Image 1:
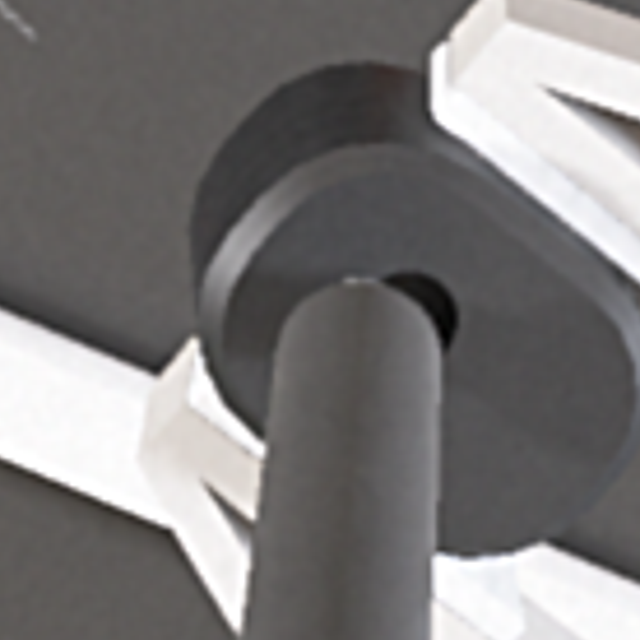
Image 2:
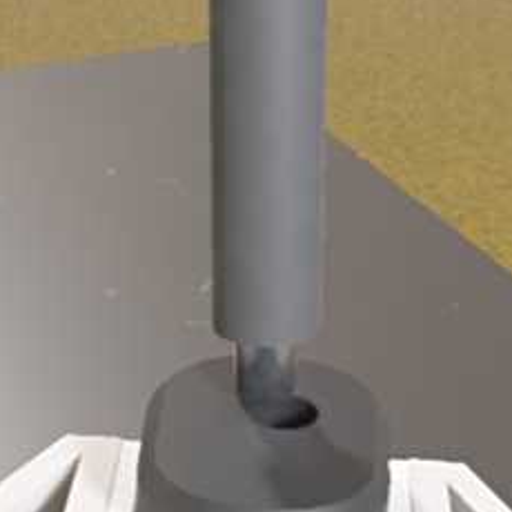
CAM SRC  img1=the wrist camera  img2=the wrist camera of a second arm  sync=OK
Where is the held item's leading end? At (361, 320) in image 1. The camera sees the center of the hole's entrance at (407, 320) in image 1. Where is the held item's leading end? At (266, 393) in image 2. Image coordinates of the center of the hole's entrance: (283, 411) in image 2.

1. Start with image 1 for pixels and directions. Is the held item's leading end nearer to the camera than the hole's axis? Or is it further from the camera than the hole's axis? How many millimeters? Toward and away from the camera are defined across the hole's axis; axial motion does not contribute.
0.6 mm nearer
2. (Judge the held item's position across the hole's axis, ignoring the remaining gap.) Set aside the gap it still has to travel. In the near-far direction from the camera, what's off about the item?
It's too near the camera.
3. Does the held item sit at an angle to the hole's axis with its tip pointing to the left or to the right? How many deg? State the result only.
5 degrees right
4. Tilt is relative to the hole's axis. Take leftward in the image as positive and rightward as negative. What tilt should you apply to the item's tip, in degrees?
5°
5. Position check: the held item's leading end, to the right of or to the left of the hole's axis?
Left
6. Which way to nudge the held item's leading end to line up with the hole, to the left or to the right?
Right
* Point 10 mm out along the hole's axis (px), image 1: (423, 389)
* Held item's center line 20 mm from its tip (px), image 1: (349, 469)
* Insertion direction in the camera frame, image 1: [-0.07, -0.34, 0.94]
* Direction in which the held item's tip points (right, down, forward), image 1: [0.03, -0.35, 0.94]
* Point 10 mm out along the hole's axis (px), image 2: (293, 289)
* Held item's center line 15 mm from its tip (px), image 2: (267, 202)
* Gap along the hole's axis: 0.4 mm
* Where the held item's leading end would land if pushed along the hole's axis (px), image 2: (266, 397)
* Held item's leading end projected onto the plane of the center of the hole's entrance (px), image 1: (361, 318)
